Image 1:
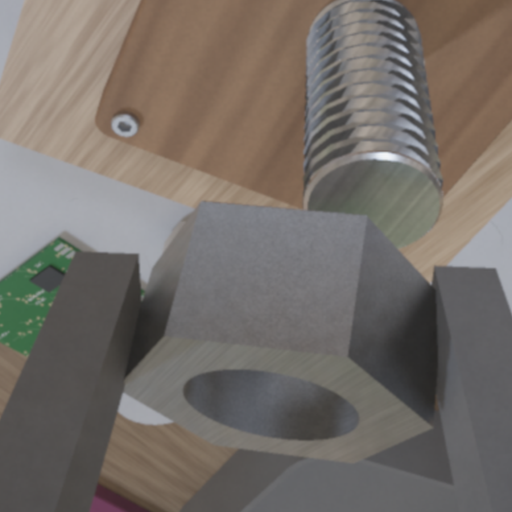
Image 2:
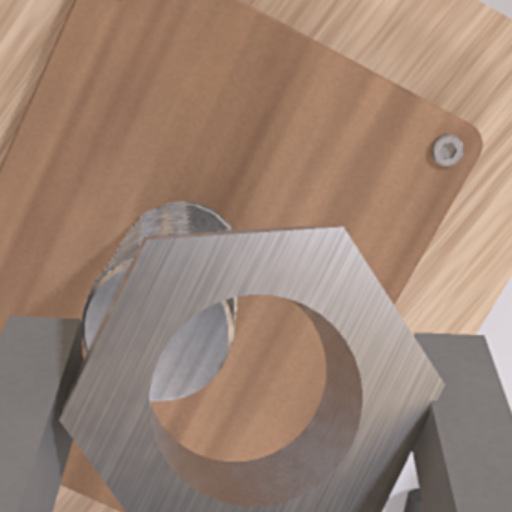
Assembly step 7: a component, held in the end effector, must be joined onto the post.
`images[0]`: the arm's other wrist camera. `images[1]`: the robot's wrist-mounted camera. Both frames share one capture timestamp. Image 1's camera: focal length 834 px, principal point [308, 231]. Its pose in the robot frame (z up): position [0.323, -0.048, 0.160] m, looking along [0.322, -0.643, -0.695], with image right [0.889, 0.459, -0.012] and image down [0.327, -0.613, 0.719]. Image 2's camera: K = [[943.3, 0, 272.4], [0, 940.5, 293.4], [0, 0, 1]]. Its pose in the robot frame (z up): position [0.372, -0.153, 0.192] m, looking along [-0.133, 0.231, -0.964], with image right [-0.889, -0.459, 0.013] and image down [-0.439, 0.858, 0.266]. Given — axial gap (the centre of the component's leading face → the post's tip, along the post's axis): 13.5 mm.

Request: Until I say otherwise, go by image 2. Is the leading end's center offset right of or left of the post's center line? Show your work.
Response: Leading end at [237, 372], post at [156, 332]
Gap along the axis ≈ 13.5 mm
Pushed straight on, it lands at [239, 335]
Its miss has a component of 82.1 px right
Scale that way ≈ 7.93 px/mm
Offset = 82.1 / 7.93 = 10.4 mm
Answer: Right

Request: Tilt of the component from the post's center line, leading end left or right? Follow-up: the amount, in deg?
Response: Left, 6°

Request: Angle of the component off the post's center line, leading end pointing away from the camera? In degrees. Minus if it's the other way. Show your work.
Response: Leading end at [237, 372]
10 mm back along its center line: [248, 388]
If it were straight, that would be at [235, 406]
The difference has a component of 19.3 px towards the camera
At about 9.12 px/mm, that's 19.3 / 9.12 = 2.1 mm
Its back end leans asin(2.1 / 10) = 12° that way, so its leading end points away from the camera
Answer: 12

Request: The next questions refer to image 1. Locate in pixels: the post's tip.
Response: [373, 208]

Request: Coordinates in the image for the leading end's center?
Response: [294, 280]

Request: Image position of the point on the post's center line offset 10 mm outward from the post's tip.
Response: [376, 263]

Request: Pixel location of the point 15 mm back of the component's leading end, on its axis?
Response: [273, 391]

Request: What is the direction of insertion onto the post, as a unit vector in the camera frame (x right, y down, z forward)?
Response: [0.01, -0.72, 0.69]

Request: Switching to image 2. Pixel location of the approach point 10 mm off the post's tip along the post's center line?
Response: [147, 358]

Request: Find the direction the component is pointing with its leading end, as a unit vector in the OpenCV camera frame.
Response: [-0.15, -0.08, 0.99]

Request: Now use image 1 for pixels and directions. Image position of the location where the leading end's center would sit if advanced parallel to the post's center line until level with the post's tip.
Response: [296, 205]
